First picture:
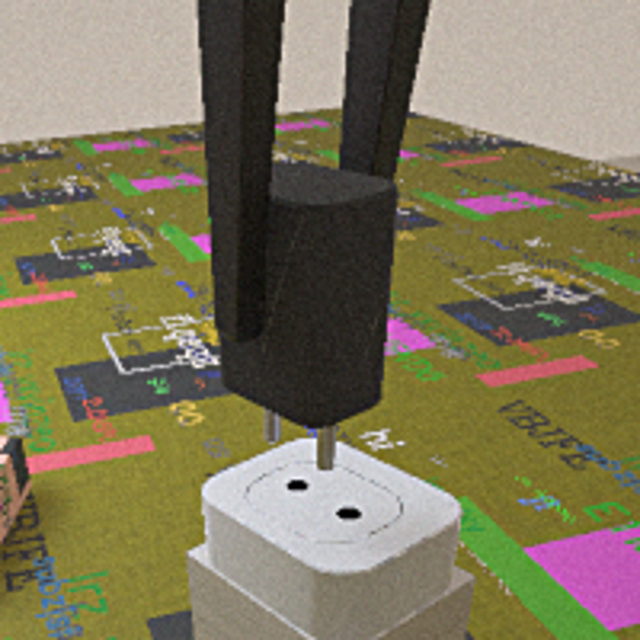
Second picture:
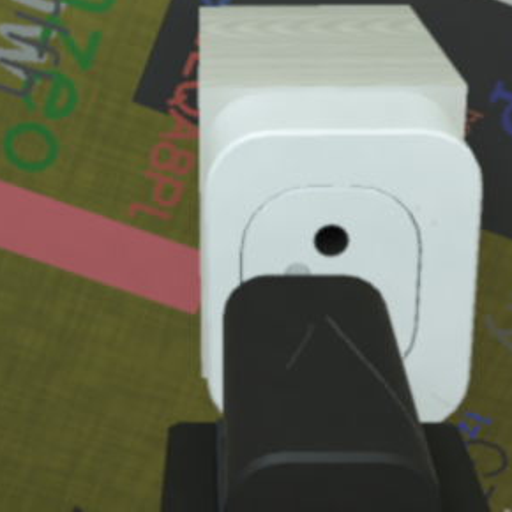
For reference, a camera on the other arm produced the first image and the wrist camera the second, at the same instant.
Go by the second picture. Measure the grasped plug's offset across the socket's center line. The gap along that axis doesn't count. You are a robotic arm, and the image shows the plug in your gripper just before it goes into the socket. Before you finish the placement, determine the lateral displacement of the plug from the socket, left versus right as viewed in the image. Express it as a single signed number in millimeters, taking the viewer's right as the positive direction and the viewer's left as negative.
-6.9 mm
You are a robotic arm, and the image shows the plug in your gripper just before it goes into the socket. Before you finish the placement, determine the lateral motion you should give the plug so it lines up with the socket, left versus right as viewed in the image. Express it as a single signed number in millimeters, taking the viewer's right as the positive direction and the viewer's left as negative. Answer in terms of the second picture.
+6.9 mm
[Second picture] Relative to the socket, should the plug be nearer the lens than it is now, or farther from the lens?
Farther
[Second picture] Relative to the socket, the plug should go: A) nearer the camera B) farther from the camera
B
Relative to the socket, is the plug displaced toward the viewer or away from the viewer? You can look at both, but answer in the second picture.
Toward the viewer
